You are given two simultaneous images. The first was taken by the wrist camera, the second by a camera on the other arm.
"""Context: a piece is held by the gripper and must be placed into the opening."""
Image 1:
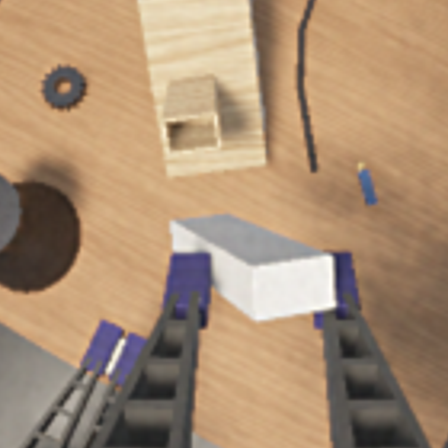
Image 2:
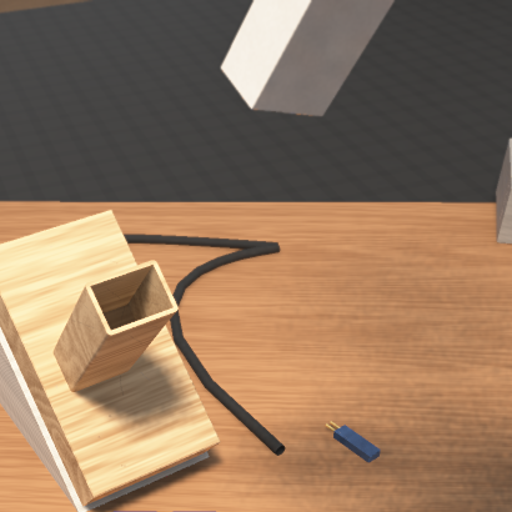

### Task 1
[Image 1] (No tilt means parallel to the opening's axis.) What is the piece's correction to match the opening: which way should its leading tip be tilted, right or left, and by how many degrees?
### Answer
Right, 15 degrees

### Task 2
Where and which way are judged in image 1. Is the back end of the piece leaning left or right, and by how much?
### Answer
Right, 15°

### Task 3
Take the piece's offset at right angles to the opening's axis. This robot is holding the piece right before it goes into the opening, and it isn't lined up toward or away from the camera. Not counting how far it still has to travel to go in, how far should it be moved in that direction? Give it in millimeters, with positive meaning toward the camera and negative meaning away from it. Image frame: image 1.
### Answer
-2.3 mm

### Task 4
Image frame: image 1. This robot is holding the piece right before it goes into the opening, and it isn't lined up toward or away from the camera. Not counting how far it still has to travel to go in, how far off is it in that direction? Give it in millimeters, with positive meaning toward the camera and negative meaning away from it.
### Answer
+2.3 mm

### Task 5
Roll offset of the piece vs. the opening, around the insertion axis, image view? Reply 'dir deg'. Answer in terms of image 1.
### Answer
cw 6

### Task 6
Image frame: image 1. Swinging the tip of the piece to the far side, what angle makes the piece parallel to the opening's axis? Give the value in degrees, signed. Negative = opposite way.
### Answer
-21

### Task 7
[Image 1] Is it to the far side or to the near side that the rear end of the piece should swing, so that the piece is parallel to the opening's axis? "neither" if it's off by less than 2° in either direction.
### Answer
far side
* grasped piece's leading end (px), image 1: (201, 235)
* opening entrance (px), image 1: (191, 134)
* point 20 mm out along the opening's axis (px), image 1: (190, 152)
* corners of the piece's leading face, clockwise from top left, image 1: (170, 220), (227, 213), (230, 249), (174, 257)
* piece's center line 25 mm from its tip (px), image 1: (224, 248)
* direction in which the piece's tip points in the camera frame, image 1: [-0.34, -0.13, 0.93]
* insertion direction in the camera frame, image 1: [-0.07, -0.48, 0.88]
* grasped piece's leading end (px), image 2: (272, 93)
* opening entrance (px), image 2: (132, 296)
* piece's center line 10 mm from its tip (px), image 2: (299, 44)
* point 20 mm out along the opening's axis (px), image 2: (150, 268)
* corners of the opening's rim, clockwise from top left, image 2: (90, 286), (153, 264), (173, 307), (110, 330)
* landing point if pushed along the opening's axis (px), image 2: (144, 287)
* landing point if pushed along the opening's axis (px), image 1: (201, 129)
